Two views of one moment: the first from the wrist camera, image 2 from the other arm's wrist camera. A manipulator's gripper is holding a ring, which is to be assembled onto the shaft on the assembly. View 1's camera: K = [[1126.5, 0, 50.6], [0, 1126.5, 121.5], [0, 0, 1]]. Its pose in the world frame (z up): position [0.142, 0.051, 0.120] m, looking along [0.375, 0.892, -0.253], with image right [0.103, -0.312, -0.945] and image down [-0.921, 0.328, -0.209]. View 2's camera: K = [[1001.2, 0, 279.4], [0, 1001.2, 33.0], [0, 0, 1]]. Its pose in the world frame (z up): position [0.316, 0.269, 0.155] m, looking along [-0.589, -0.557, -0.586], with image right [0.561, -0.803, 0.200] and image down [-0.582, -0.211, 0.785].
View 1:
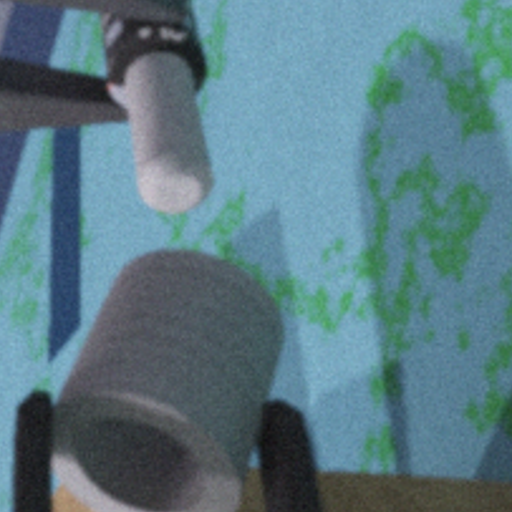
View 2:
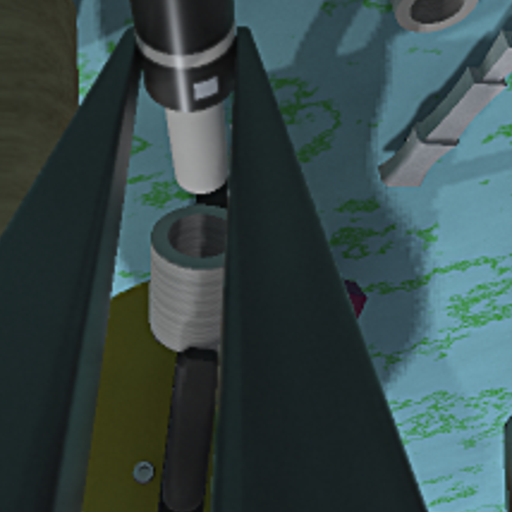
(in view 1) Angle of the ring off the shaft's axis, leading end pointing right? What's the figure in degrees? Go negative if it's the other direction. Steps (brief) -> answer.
Leading end at (196, 316)
20 mm back along its center line: (142, 456)
If it were straight, that would be at (221, 463)
The difference has a component of 76.3 px left
At about 10.42 px/mm, that's 76.3 / 10.42 = 7.3 mm
Its rear end leans asin(7.3 / 20) = 21° that way, so its leading end points right
=> 21

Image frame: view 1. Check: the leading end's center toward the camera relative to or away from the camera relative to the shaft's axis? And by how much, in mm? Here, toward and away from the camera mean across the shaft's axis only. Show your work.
View 1: leading end at (196, 316), shaft at (178, 192)
View 2: leading end at (201, 235), shaft at (202, 176)
Let g be the gap along the axis, d the offset away from view 1's camera, and s the offset to the right in view 1
s ≈ -0.4 mm
In view 1 it looks 13.8 mm out along the axis: 0.62 g + 0.79 d = 13.8
In view 2 it looks 11.2 mm out along the axis: 0.55 g - 0.37 d - 0.74 s = 11.2
Solving: g = 20.7 mm, d = 1.2 mm
=> away, 1.2 mm

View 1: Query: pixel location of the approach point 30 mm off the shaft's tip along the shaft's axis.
(209, 370)

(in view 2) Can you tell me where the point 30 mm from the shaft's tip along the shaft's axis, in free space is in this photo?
(212, 259)

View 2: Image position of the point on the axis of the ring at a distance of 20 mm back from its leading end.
(198, 313)

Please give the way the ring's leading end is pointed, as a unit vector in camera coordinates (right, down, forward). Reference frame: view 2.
[0.07, -0.89, -0.46]

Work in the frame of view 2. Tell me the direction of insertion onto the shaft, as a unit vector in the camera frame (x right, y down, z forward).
[-0.01, -0.66, -0.75]

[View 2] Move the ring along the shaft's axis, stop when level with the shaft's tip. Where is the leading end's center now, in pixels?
(194, 176)

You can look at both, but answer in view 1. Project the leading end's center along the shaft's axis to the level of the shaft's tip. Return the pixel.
(176, 201)

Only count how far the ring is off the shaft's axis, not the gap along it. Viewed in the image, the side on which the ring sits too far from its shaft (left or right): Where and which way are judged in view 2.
Left

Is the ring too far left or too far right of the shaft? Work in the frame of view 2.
left
